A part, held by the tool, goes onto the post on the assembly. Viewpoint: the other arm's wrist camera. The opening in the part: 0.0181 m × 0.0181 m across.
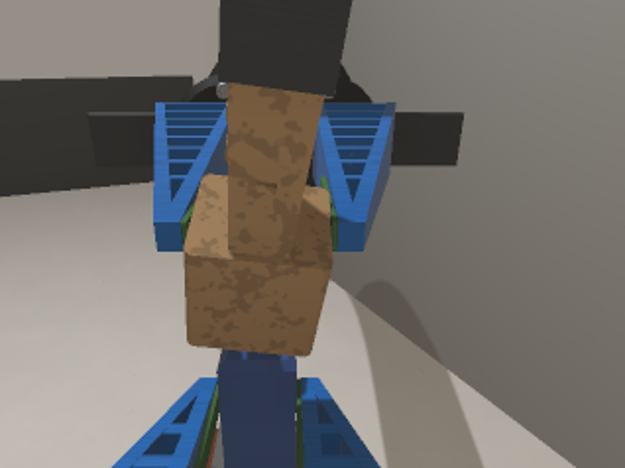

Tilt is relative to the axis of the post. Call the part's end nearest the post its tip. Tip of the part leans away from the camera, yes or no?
Yes

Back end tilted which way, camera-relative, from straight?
Toward the camera.

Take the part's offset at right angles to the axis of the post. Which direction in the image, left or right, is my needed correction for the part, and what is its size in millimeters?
Right, 0.7 mm

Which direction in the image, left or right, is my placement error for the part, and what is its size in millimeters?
Left, 0.7 mm

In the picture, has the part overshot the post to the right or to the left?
It has overshot to the left.

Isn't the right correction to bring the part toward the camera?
No

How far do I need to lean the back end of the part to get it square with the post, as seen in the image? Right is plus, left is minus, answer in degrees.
-5.8°
